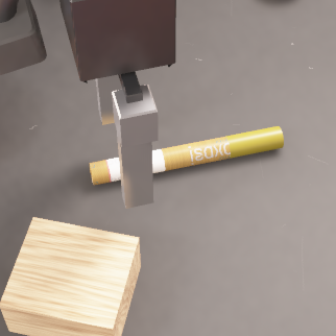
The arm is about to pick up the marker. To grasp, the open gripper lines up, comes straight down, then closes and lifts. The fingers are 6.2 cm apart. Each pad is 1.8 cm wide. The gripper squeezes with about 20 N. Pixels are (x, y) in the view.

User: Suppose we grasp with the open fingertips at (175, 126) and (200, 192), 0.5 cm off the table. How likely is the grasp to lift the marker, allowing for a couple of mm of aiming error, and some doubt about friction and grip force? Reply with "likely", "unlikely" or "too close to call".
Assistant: likely
